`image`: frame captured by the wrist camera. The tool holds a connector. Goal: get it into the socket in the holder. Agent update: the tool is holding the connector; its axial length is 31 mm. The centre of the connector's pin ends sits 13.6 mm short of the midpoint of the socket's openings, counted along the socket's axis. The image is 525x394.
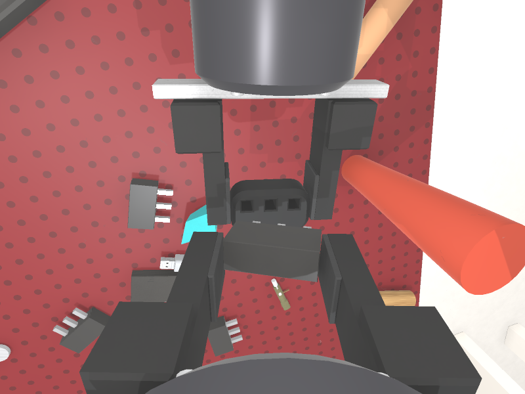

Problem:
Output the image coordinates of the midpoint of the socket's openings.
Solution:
(270, 205)
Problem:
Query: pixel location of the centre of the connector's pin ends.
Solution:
(281, 227)
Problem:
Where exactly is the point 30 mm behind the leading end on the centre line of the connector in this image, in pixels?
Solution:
(269, 259)
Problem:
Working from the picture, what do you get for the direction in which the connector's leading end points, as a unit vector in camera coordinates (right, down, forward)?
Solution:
[0.21, -0.30, 0.93]
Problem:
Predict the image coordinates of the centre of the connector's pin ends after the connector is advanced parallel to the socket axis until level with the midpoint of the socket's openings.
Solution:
(276, 213)
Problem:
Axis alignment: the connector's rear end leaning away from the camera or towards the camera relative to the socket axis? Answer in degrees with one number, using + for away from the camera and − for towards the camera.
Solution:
-11.7
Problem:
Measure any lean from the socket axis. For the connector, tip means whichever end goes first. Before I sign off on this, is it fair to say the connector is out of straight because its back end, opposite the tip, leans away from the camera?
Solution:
No
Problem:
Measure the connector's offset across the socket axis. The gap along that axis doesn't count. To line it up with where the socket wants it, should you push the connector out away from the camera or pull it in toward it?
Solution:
Pull in
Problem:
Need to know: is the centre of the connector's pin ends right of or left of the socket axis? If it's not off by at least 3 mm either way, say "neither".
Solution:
neither
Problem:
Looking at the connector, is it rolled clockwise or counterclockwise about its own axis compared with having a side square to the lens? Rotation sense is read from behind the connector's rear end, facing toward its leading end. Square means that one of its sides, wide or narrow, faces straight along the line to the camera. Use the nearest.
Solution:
Counterclockwise
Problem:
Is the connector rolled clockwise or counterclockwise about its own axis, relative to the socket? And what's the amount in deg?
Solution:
0.0°
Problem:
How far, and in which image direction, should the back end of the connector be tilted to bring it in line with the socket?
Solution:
16.2° to the right
